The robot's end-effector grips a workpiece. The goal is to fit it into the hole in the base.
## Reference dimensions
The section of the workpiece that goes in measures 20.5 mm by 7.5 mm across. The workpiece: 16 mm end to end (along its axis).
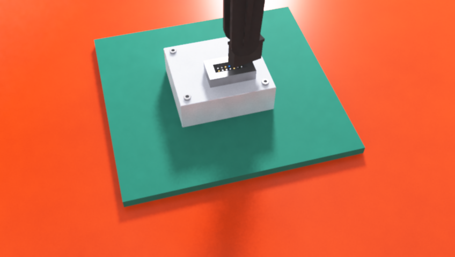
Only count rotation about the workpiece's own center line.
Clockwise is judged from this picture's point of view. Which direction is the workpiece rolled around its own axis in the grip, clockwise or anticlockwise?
anticlockwise
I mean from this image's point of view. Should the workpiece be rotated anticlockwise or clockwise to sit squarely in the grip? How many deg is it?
14° clockwise
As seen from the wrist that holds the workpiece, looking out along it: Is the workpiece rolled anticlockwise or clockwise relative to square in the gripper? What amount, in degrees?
14° anticlockwise
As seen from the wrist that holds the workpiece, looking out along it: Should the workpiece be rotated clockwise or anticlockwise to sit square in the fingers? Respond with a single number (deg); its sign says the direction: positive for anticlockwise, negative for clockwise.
-14
